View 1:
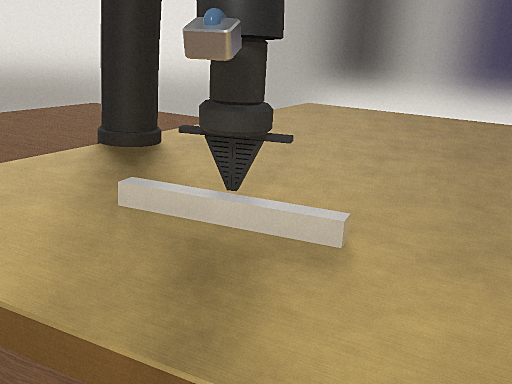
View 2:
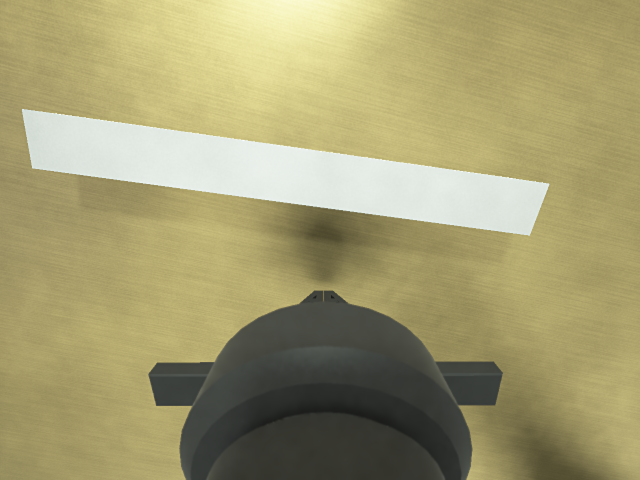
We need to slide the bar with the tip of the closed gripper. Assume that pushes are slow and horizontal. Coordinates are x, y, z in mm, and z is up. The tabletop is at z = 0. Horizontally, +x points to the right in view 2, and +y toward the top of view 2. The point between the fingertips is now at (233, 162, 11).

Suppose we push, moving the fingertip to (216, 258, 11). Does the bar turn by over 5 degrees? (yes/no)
yes

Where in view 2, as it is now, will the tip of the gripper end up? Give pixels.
(280, 84)

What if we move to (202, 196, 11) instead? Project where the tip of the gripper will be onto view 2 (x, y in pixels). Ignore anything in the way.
(257, 232)

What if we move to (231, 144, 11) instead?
(319, 328)

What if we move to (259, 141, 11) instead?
(370, 332)

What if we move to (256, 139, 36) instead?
(373, 372)
